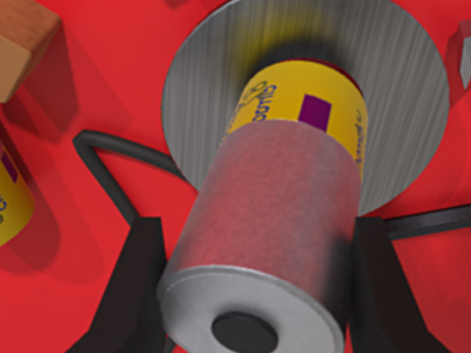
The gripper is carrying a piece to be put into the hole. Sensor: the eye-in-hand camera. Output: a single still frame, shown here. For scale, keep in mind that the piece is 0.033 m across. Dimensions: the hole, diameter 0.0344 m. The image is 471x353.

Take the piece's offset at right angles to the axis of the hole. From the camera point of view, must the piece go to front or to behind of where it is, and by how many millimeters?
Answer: To behind, 4 mm

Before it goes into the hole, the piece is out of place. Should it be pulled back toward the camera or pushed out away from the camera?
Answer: Pushed out

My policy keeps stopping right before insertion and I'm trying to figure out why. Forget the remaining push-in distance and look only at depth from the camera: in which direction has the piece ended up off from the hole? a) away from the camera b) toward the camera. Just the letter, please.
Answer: b

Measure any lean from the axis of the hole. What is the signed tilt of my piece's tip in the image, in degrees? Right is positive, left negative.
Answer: 13.6°

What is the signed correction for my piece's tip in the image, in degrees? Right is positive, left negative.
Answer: -13.6°

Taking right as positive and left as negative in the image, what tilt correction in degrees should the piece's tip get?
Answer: -13.6°

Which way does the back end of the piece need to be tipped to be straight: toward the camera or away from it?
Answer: The back end needs to be tipped toward the camera.

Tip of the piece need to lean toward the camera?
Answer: No
